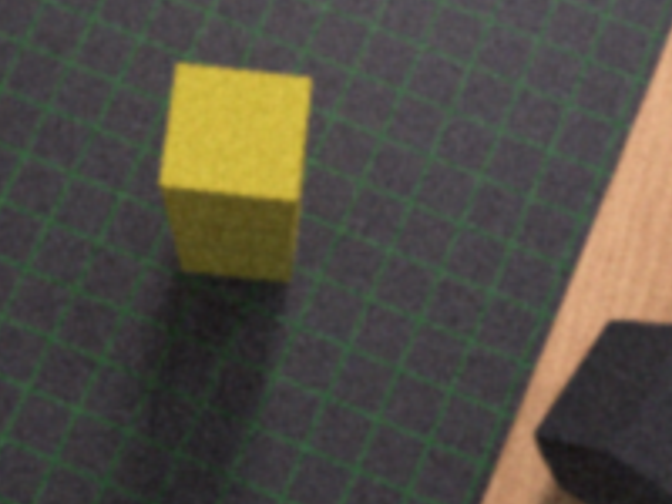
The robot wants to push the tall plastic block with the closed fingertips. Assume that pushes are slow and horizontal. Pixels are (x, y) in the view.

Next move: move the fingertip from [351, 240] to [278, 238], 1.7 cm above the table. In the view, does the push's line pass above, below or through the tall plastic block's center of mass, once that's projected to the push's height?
Below it

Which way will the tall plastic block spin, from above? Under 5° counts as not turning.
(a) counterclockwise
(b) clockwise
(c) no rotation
b
